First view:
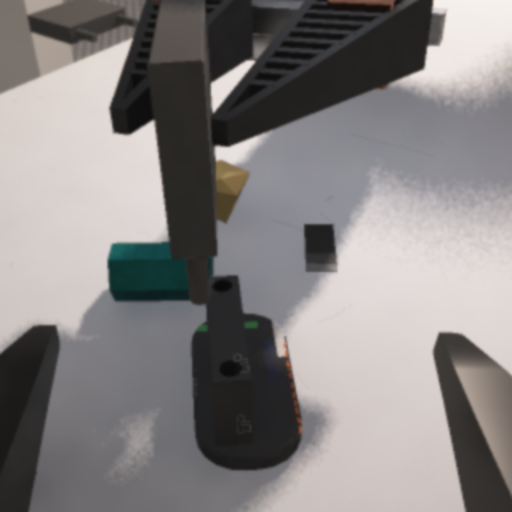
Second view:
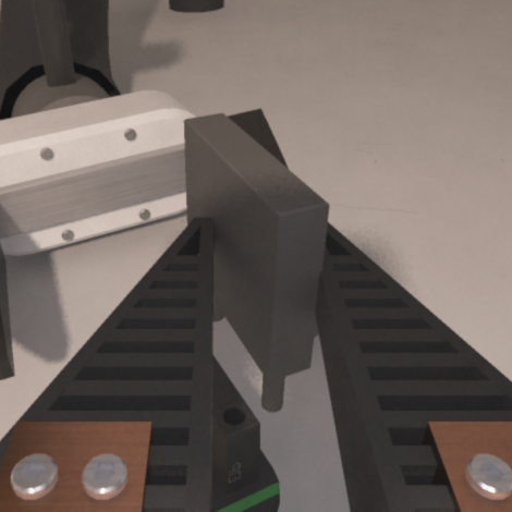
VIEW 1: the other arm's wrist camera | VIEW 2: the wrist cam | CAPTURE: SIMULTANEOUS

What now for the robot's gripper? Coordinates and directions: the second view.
Twist the held piece 2 degrees counterclockwise, as seen from its upper end. Move the held piece 9.2 mm left and 7.2 mm away from the camera. Then slide it straight in.
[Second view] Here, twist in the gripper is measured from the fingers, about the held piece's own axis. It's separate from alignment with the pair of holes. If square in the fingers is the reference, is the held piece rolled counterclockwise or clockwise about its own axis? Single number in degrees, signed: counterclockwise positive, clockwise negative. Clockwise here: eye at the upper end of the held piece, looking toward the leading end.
24
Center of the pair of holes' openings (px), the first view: [225, 324]
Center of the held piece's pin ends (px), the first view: [201, 262]
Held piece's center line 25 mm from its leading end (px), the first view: [192, 170]
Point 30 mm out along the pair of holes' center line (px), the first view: [221, 222]
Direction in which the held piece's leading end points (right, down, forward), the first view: [0.06, 0.75, 0.66]
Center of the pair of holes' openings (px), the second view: [206, 372]
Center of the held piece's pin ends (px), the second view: [241, 357]
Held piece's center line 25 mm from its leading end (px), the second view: [243, 278]
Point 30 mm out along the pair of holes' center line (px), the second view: [201, 284]
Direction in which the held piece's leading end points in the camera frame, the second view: [0.00, 0.85, 0.53]
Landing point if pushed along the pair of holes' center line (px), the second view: [241, 392]
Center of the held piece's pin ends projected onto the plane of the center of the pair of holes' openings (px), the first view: [203, 300]
